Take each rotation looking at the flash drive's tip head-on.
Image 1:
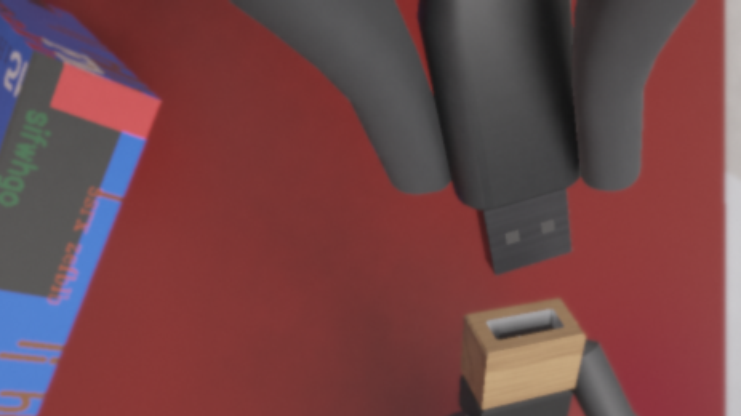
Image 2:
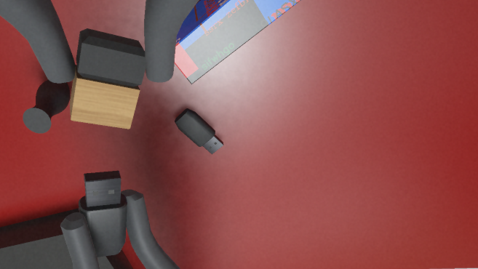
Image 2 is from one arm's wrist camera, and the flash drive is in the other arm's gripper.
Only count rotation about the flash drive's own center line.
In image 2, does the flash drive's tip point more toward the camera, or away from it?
toward
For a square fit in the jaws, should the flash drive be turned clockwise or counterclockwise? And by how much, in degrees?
counterclockwise, 25°
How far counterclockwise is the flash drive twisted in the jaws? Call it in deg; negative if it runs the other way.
-25
